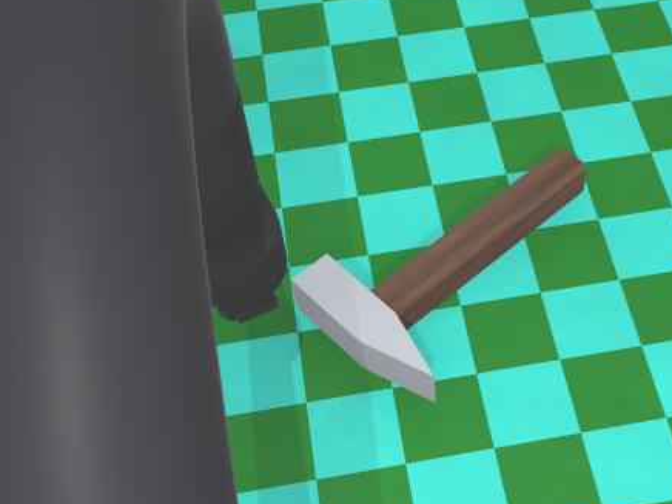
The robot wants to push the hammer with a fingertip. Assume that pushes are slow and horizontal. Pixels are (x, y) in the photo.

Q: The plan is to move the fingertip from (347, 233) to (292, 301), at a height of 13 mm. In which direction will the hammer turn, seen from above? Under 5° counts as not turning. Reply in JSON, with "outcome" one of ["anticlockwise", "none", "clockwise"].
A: {"outcome": "anticlockwise"}
